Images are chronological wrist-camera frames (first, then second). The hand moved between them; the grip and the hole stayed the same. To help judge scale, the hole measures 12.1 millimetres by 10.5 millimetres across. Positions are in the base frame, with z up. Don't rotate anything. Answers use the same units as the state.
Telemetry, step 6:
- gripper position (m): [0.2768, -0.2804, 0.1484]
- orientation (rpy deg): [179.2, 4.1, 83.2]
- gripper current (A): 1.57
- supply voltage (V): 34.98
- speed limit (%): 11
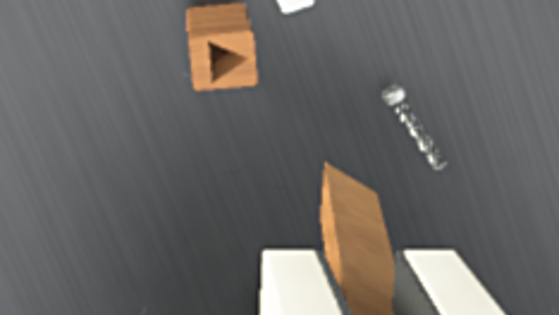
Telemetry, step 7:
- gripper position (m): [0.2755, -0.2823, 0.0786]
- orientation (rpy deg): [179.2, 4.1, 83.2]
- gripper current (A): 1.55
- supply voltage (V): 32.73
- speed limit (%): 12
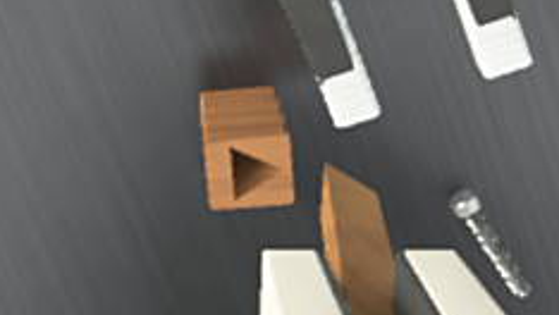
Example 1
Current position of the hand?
[0.2755, -0.2823, 0.0786]

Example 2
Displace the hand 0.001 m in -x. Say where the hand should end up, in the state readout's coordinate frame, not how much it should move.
[0.2745, -0.2823, 0.0786]

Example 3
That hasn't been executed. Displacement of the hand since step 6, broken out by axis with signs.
[-0.0013, -0.0019, -0.0698]
